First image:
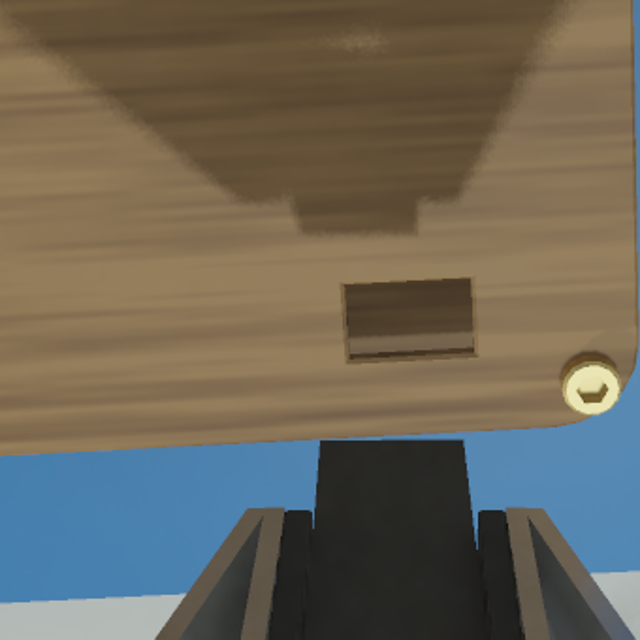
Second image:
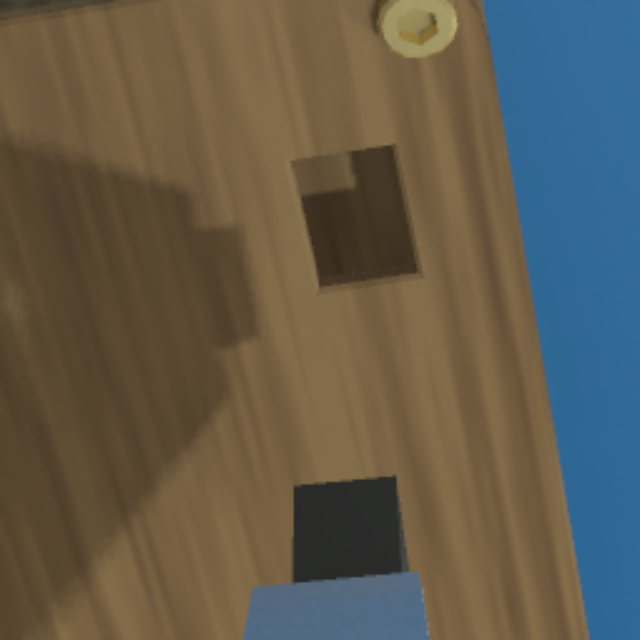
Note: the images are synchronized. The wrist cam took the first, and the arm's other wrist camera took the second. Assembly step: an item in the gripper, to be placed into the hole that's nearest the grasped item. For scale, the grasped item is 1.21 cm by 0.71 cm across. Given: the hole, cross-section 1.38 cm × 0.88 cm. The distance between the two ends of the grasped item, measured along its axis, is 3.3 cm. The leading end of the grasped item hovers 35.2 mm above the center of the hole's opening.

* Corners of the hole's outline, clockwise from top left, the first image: (343, 285), (471, 278), (474, 354), (349, 360)
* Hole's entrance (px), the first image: (409, 320)
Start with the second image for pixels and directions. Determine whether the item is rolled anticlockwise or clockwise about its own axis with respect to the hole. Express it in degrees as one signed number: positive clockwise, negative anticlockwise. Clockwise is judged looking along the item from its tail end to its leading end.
3
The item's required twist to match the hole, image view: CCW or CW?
CCW
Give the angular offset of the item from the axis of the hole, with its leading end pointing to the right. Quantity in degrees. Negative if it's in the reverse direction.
0
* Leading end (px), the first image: (391, 478)
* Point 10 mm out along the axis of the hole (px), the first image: (410, 360)
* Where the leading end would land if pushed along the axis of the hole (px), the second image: (343, 239)
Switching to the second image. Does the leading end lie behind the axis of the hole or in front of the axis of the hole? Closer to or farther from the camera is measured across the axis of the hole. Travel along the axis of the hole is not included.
Behind
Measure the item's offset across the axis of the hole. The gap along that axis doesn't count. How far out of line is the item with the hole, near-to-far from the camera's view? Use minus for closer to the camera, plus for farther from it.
+2 mm
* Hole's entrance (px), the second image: (355, 220)
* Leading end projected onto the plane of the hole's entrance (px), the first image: (392, 309)
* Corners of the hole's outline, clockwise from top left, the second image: (290, 163), (392, 147), (418, 275), (319, 290)
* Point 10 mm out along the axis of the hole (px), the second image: (358, 294)
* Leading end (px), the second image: (354, 545)
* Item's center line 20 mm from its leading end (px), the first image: (394, 623)
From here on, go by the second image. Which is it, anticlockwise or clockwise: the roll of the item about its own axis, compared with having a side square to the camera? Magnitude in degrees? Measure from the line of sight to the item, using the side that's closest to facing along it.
Anticlockwise, 5°
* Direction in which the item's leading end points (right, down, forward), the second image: [0.00, -0.45, 0.89]
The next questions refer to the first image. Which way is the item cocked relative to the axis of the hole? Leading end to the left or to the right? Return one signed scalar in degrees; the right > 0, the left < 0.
-1
